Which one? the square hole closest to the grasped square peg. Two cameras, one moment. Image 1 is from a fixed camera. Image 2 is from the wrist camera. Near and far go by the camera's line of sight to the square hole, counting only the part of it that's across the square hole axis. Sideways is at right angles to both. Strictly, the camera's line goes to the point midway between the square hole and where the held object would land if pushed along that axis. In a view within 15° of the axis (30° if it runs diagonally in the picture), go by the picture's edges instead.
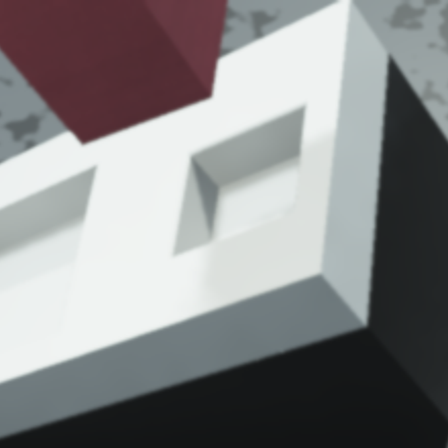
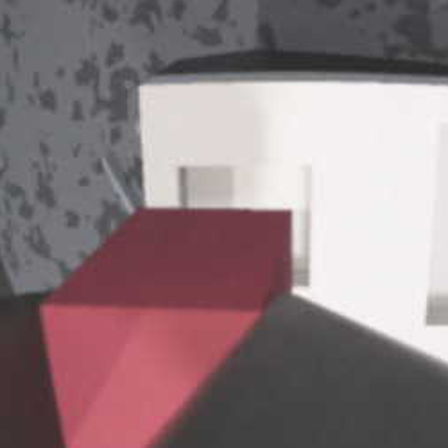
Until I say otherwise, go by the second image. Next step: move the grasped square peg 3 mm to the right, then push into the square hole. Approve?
Not yet. Swing the grasped square peg's back end 5.1° to the right, pivoting on its leading end. Then make that move, and guide it straight in.
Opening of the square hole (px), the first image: (237, 180)
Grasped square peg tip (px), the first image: (155, 67)
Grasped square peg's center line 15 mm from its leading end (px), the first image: (108, 3)
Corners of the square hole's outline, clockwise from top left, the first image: (188, 153), (305, 103), (292, 210), (170, 257)
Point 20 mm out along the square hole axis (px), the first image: (176, 109)
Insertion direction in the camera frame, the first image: [0.60, 0.48, 0.64]
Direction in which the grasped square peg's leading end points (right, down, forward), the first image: [0.54, 0.47, 0.70]
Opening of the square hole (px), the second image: (245, 228)
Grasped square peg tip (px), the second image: (216, 281)
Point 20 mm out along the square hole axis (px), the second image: (238, 264)
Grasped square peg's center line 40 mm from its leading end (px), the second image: (156, 406)
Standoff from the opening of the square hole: 30 mm
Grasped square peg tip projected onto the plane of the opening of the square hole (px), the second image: (230, 224)
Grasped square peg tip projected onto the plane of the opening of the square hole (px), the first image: (250, 178)

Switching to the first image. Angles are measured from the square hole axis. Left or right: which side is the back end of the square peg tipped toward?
Right

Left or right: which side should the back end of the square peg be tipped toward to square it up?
Left

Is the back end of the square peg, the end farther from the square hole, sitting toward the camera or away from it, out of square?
Toward the camera

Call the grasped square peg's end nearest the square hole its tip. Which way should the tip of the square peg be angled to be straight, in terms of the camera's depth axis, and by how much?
Toward the camera, 3.8°
